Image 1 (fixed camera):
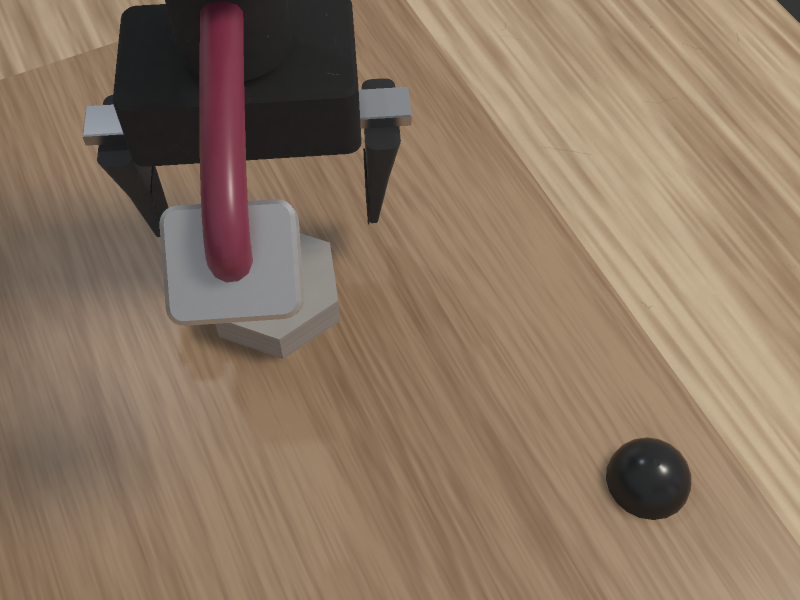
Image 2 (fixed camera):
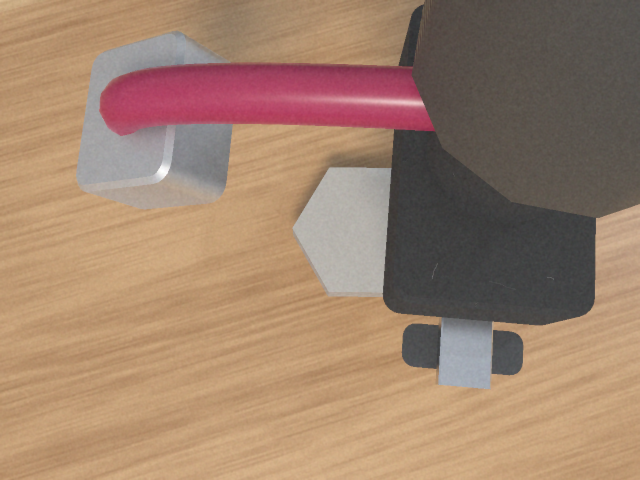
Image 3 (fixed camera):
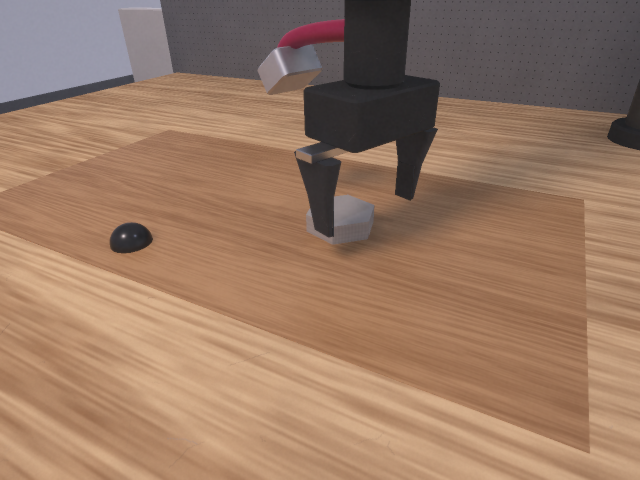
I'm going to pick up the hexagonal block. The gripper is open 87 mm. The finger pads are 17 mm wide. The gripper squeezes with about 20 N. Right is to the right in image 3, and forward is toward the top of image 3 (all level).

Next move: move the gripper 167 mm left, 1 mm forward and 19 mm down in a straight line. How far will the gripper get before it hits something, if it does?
About 60 mm
